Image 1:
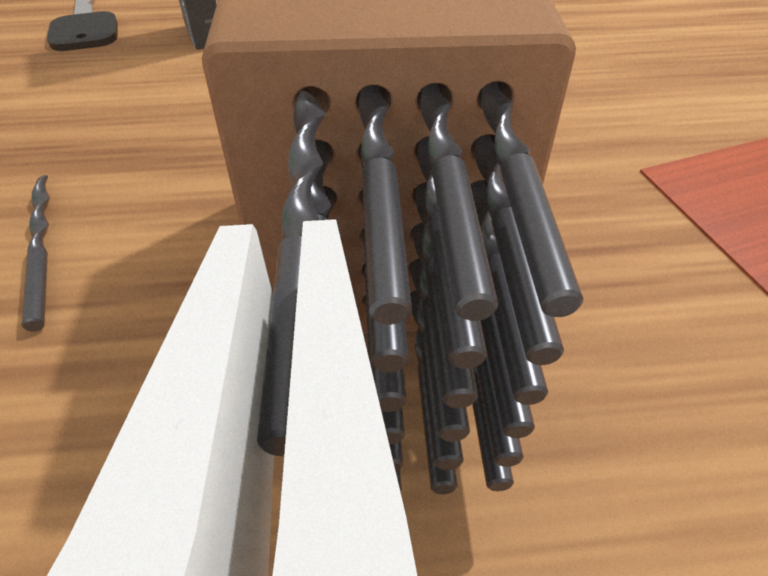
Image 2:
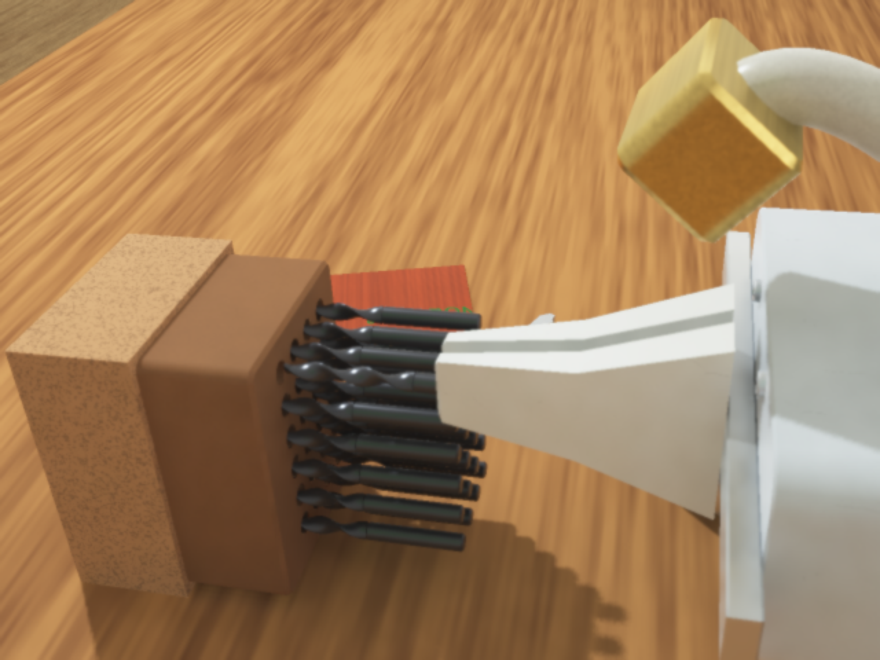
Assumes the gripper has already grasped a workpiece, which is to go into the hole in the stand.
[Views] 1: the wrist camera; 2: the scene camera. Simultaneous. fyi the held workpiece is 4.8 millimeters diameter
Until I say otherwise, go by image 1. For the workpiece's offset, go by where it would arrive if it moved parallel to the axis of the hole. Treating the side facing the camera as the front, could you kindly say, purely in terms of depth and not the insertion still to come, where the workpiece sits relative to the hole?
In front of it
